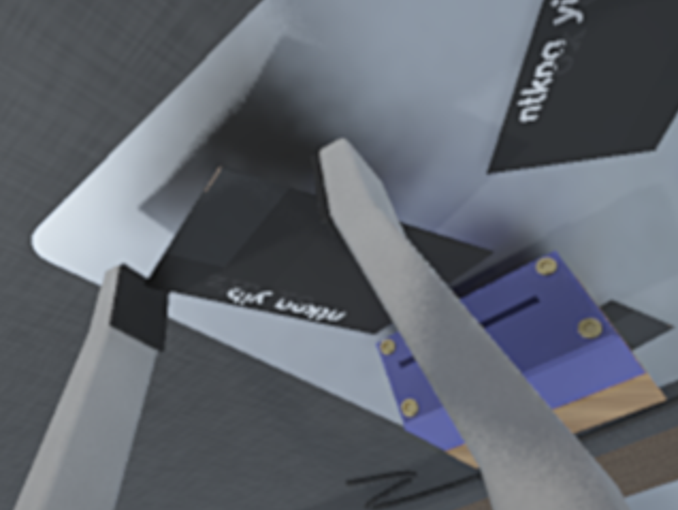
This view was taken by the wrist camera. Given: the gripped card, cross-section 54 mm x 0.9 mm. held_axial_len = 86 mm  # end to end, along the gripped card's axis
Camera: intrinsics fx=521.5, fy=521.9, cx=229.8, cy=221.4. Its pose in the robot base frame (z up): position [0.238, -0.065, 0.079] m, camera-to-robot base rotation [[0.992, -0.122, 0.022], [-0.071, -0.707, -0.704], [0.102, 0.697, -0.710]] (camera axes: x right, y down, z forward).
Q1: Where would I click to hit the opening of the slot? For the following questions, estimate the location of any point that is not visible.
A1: (464, 334)
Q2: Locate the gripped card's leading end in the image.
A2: (427, 297)
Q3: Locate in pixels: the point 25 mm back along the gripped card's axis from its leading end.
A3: (364, 281)
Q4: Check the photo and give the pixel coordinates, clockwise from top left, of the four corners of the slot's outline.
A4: (398, 362), (536, 294), (540, 301), (400, 369)
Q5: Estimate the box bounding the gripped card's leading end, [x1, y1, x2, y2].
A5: [377, 253, 490, 333]
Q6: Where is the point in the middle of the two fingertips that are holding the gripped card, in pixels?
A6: (230, 233)
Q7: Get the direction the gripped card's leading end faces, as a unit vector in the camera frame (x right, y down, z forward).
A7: [0.90, 0.25, 0.36]
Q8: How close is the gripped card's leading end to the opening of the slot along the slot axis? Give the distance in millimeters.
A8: 40 mm
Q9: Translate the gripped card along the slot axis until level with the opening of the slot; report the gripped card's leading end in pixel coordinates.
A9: (478, 341)
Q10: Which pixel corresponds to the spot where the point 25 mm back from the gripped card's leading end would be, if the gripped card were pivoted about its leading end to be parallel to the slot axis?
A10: (388, 264)
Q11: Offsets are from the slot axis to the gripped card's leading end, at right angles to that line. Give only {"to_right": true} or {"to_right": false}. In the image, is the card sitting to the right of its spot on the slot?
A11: {"to_right": true}
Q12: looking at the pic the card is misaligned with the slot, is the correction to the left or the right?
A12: to the left
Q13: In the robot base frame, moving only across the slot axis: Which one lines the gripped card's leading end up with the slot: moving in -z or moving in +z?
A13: -z
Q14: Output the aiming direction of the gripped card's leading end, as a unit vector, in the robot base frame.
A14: [0.87, -0.49, 0.01]
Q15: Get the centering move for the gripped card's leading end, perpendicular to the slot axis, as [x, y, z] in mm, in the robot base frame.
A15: [-2.7, -2.1, -5.0]
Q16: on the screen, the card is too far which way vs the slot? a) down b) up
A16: a
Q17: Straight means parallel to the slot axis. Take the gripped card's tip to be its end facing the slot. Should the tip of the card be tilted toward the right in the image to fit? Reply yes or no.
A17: no
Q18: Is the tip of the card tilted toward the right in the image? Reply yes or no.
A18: yes
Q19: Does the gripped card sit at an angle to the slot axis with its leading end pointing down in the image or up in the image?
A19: up
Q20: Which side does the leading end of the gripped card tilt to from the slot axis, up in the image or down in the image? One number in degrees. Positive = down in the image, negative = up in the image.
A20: -3
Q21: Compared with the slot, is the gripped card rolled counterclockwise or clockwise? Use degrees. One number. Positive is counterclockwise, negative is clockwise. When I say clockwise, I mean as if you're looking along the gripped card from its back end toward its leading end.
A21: -7
